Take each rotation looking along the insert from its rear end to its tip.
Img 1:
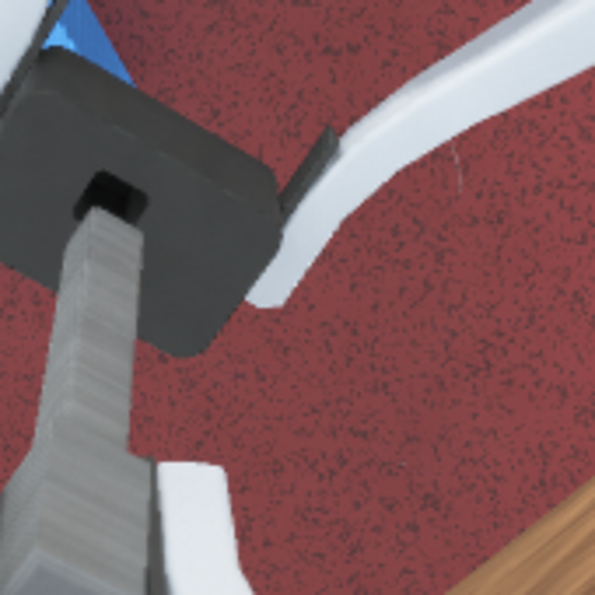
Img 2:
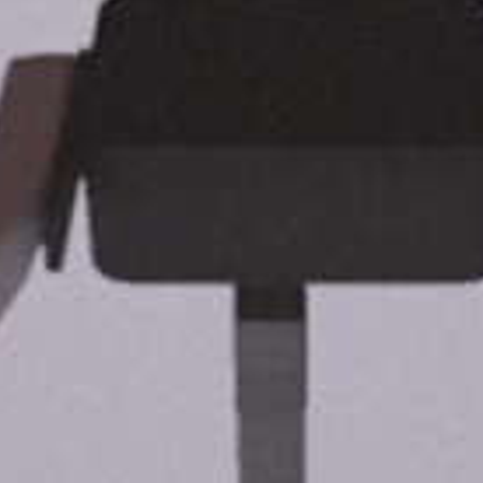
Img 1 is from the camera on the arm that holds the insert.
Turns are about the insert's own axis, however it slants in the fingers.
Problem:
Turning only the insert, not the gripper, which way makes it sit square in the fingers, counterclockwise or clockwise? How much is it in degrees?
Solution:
counterclockwise, 30°
